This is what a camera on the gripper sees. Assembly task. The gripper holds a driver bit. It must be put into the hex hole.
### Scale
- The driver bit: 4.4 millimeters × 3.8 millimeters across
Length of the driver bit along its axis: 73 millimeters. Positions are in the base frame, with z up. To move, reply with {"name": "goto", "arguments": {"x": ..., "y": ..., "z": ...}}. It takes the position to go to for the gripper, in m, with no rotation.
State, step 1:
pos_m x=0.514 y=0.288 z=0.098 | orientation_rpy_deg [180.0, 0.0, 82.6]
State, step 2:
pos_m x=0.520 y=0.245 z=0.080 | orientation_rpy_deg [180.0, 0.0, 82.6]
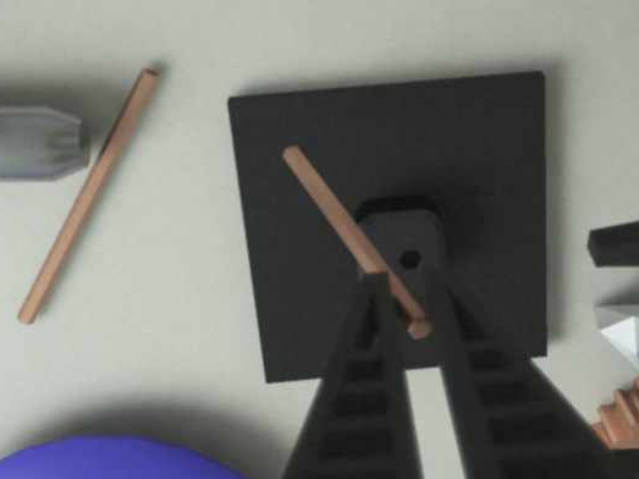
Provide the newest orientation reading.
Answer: [180.0, 0.0, 82.6]
